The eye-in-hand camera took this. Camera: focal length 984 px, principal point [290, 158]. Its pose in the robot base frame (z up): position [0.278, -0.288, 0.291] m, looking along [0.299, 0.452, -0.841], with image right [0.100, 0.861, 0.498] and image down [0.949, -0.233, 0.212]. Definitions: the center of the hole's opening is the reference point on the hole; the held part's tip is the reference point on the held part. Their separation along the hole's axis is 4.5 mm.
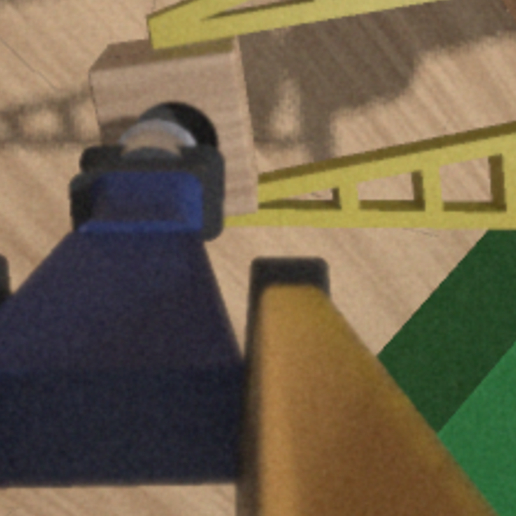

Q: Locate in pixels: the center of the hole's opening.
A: [174, 144]
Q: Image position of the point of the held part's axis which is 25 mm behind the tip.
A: [142, 231]
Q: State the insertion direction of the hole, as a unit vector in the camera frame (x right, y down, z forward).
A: [-0.03, -0.30, 0.95]
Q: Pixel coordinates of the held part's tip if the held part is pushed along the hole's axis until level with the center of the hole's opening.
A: [160, 149]
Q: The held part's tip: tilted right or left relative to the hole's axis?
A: left
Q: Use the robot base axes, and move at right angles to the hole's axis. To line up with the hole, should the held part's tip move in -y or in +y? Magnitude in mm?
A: +y, 1.9 mm
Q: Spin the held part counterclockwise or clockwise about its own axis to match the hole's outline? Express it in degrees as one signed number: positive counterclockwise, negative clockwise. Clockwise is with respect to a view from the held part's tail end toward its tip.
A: 8
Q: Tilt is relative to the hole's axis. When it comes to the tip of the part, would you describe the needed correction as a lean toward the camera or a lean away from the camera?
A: Away
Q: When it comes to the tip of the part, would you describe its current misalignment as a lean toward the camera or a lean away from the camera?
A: Toward
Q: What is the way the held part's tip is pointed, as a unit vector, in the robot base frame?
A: [-0.08, 0.47, -0.88]
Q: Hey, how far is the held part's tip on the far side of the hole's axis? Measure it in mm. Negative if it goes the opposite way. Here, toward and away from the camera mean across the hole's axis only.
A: 1.3
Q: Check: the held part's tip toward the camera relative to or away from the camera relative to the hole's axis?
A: away
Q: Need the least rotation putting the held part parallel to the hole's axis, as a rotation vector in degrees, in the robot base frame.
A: [0, -4, -2]
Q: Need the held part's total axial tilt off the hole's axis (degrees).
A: 5°
